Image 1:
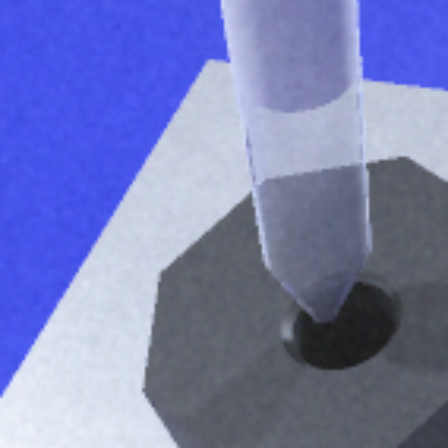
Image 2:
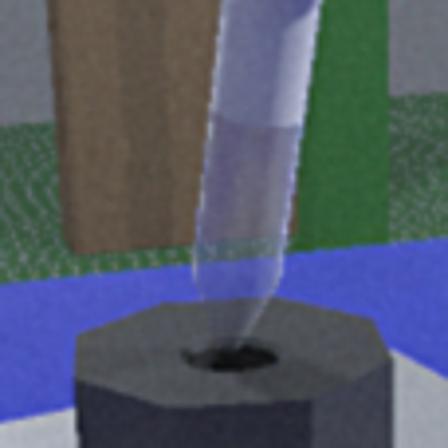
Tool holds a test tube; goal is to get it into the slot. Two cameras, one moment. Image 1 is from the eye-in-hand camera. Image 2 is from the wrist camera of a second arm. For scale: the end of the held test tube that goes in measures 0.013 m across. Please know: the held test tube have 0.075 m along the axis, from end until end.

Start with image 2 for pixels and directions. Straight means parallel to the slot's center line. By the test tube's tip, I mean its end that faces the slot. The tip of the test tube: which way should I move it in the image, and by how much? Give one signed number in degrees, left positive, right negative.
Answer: -8°
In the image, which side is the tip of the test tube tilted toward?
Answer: Left
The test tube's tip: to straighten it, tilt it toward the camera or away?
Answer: Toward, by 7°.
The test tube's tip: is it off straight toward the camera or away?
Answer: Away, by 7°.
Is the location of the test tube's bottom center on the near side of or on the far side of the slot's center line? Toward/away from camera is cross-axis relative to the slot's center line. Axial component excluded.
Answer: far side
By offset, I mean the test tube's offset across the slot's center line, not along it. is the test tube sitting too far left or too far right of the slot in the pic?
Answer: too far left
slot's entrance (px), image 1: [341, 320]
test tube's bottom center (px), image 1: [324, 313]
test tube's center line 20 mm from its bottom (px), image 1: [310, 193]
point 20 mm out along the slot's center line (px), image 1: [295, 204]
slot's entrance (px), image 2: [232, 353]
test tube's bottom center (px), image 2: [226, 346]
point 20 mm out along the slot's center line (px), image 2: [228, 223]
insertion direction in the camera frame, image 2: [0.02, 0.95, 0.32]
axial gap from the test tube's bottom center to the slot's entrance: 0.4 mm
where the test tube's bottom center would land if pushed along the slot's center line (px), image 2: [226, 348]
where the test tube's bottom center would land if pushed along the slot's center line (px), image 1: [324, 315]
